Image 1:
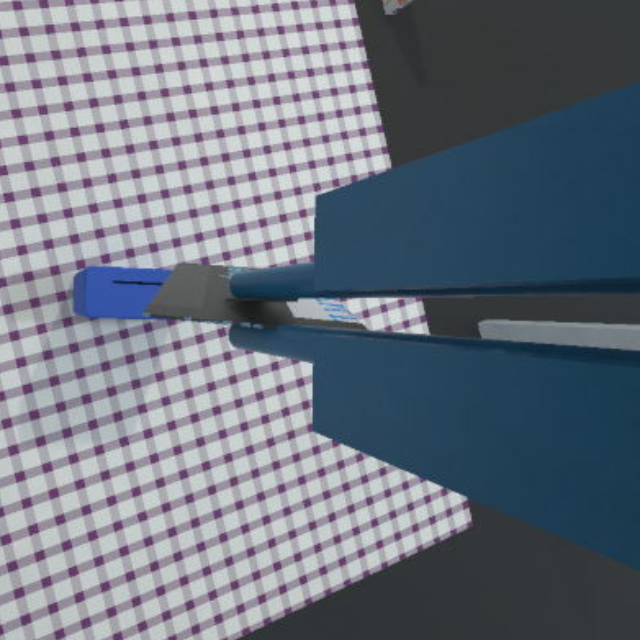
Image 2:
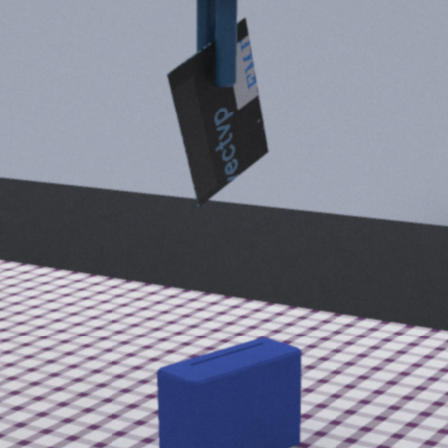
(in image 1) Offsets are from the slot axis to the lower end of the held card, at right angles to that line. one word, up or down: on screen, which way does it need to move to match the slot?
down

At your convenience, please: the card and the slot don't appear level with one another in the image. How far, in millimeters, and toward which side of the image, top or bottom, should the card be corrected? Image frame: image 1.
Toward the bottom, 1.2 mm

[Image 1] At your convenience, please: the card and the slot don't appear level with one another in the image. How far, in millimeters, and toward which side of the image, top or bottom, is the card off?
Toward the top, 1.2 mm

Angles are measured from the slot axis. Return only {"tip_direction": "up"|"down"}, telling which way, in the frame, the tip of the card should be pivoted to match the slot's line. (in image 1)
{"tip_direction": "down"}

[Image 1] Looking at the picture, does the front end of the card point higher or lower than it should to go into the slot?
higher

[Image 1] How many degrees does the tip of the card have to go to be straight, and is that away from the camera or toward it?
29°, toward the camera

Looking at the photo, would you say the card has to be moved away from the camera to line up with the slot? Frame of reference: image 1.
No
